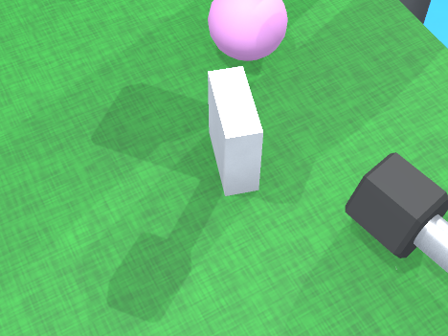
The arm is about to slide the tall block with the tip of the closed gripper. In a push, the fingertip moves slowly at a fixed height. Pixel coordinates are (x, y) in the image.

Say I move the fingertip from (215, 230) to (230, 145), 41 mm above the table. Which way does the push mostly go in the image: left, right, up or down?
up

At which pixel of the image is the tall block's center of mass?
(233, 132)

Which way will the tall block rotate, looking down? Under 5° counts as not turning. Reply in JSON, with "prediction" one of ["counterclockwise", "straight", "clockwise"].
{"prediction": "straight"}
